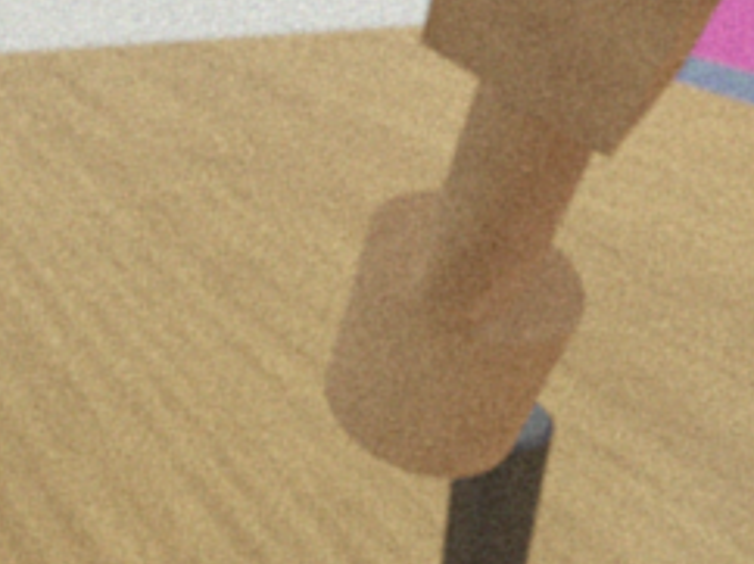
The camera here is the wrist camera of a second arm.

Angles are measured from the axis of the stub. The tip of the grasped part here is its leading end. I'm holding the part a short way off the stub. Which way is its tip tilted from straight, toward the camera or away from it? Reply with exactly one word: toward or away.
away

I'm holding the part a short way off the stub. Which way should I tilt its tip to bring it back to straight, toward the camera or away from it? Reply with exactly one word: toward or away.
toward

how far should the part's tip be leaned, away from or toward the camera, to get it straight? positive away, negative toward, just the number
-10°

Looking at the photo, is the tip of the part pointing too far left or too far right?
It's pointing too far left.

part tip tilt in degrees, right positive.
-13

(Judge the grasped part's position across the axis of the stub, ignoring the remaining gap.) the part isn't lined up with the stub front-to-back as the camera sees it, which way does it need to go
back, away from the camera

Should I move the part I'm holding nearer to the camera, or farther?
I should move it farther.

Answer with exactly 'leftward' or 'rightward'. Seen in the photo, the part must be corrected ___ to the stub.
rightward

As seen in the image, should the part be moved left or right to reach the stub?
Right

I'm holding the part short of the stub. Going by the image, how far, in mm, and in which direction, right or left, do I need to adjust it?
10.8 mm, right
